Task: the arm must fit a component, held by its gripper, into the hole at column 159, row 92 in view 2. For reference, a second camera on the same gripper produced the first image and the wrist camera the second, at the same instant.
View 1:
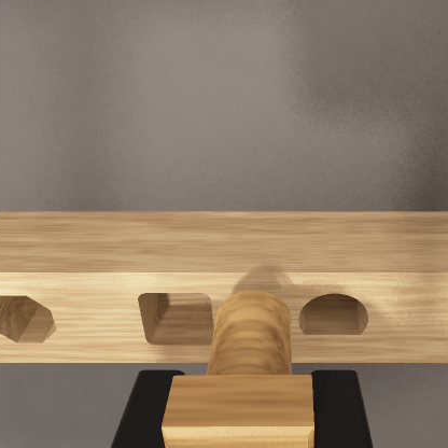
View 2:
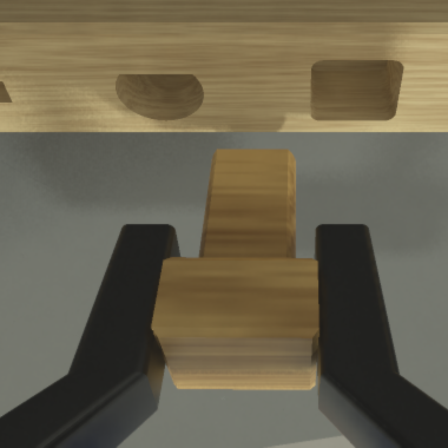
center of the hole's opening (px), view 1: [333, 320]
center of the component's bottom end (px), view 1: [254, 318]
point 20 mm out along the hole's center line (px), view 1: [339, 382]
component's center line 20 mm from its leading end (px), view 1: [248, 388]
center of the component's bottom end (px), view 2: [253, 163]
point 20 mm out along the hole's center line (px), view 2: [140, 171]
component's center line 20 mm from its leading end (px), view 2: [247, 254]
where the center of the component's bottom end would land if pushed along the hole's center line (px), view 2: [256, 124]
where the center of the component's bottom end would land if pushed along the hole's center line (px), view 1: [256, 289]
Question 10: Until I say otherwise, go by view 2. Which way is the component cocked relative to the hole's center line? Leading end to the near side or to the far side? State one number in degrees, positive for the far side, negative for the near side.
-1
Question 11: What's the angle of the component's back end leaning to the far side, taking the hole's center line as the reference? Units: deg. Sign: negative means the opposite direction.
+1
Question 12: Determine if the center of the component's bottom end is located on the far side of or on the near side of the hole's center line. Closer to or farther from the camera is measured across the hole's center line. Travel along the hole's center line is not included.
far side
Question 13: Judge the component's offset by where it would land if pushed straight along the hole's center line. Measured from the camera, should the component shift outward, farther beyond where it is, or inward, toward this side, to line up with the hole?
Inward
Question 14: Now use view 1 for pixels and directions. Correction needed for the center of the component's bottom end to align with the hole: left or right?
right
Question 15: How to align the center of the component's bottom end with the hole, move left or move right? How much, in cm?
1.99 cm right
